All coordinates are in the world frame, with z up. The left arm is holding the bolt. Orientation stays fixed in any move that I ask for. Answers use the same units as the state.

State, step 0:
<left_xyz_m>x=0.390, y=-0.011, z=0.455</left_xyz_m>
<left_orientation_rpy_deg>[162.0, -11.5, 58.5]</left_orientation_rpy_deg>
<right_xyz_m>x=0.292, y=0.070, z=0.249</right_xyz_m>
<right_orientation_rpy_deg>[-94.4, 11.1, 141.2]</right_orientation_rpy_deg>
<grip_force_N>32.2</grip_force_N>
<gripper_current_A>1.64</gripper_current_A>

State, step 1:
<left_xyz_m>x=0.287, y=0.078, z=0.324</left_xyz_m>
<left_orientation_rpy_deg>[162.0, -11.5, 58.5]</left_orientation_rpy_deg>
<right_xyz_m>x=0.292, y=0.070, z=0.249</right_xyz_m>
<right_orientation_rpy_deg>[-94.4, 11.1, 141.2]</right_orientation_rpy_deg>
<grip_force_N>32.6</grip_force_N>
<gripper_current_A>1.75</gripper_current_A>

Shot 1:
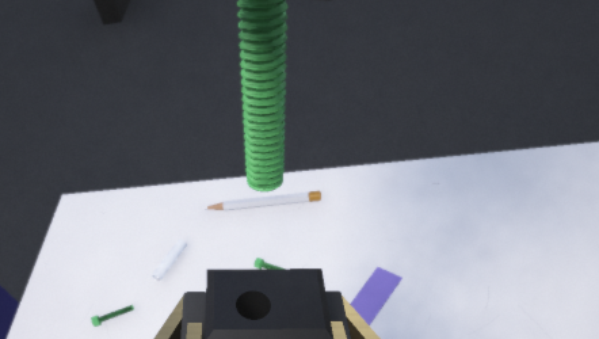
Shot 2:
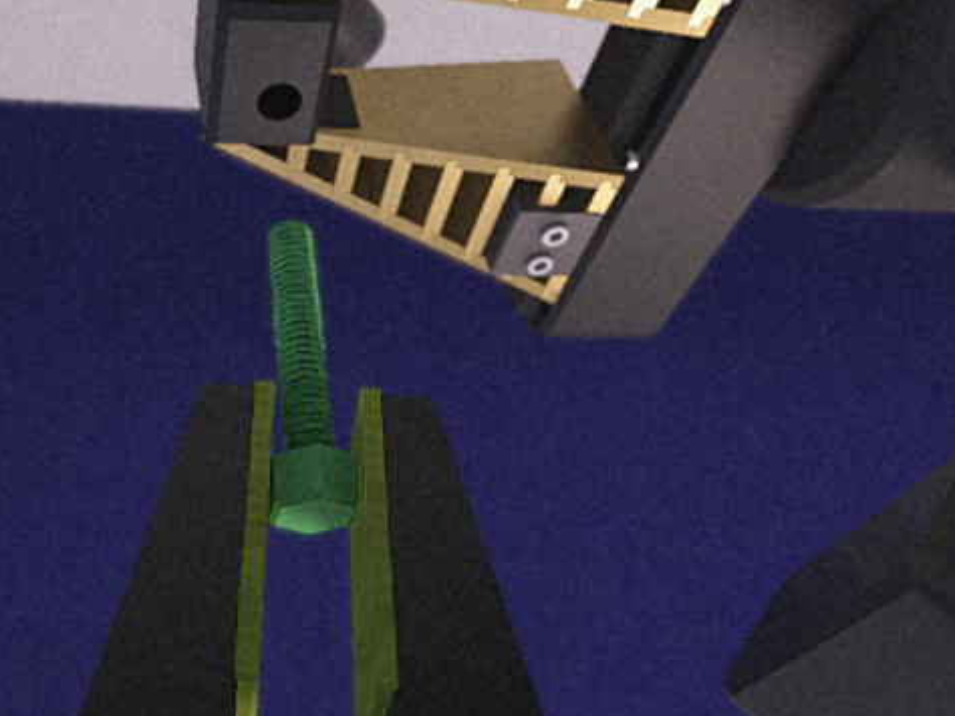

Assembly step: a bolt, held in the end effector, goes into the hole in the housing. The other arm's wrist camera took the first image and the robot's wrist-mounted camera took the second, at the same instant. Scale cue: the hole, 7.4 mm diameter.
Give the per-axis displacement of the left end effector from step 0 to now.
x=-0.103, y=0.089, z=-0.131
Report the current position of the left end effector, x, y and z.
x=0.287, y=0.078, z=0.324
